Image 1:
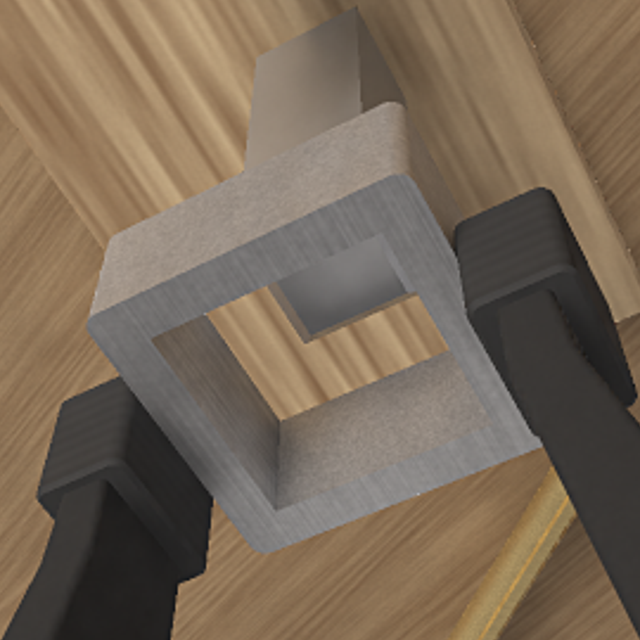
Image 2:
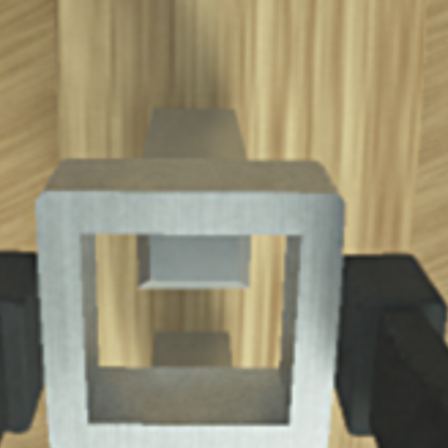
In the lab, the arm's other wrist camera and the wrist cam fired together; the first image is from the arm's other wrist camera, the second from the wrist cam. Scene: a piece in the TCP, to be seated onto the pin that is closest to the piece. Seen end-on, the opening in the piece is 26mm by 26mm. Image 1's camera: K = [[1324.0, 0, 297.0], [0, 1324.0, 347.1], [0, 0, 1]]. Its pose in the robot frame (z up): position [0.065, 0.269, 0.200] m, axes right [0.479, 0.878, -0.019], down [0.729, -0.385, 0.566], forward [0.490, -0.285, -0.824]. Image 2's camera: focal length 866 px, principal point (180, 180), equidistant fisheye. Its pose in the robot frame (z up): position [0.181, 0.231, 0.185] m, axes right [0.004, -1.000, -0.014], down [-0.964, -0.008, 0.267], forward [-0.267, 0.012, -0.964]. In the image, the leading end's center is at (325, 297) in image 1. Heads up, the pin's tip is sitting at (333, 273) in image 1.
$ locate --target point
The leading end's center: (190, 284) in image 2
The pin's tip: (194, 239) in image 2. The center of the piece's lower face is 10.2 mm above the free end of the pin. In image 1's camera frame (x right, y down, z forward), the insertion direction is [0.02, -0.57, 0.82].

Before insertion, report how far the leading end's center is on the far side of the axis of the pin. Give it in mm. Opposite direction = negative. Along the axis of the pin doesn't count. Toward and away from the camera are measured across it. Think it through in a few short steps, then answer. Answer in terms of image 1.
Image 1: leading end at (325, 297), pin at (333, 273)
Image 2: leading end at (190, 284), pin at (194, 239)
Let g be the gap along the axis, d the offset away from image 1's camera, and s the offset to the right in image 1
s ≈ -1.0 mm
In image 1 it looks 2.7 mm out along the axis: 0.52 g + 0.85 d = 2.7
In image 2 it looks 6.3 mm out along the axis: 0.33 g - 0.83 d - 0.45 s = 6.3
Solving: g = 10.1 mm, d = -3.0 mm
Answer: -3.0
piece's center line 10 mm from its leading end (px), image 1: (325, 347)
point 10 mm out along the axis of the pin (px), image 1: (333, 319)
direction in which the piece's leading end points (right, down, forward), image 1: [0.02, -0.57, 0.82]
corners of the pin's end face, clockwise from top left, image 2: (149, 196), (240, 197), (237, 281), (149, 280)
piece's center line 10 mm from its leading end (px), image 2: (189, 314)
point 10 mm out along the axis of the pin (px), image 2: (194, 263)
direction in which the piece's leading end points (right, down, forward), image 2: [0.01, -0.26, 0.96]
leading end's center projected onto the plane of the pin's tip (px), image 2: (190, 259)
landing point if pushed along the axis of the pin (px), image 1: (325, 251)

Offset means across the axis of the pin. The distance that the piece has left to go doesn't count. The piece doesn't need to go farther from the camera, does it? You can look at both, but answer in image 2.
No, it doesn't.

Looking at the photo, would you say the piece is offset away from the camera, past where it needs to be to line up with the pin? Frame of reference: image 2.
Yes
